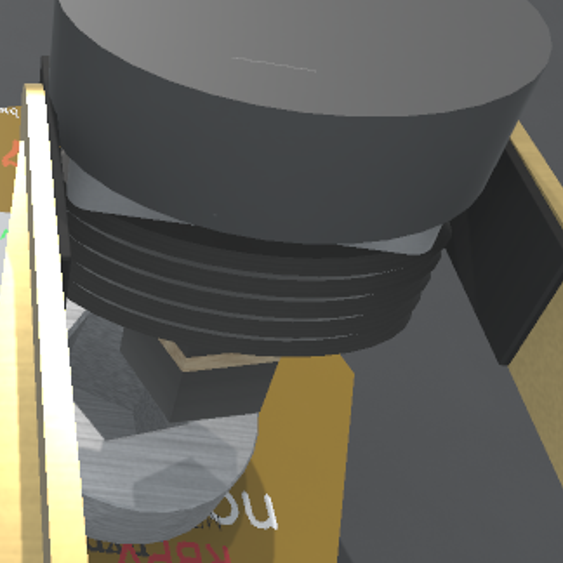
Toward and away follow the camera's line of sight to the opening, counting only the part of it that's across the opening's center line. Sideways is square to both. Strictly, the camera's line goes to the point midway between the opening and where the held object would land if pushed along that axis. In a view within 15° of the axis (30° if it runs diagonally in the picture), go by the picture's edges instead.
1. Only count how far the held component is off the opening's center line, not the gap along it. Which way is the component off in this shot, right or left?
It's off to the right.
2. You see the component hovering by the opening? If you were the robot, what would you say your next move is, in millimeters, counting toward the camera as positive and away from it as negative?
-2.0 mm
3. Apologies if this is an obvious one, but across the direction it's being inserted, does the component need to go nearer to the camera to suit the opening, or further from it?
further
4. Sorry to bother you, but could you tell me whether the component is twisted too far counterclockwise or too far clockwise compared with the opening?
Clockwise
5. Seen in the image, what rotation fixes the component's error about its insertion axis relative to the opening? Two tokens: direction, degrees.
anticlockwise 11
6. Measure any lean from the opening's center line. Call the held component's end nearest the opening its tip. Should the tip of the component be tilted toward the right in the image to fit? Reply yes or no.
no
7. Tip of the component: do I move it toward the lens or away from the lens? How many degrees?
Toward the lens, 8°
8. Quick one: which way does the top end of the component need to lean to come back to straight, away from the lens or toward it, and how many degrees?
Away from the lens, 8°
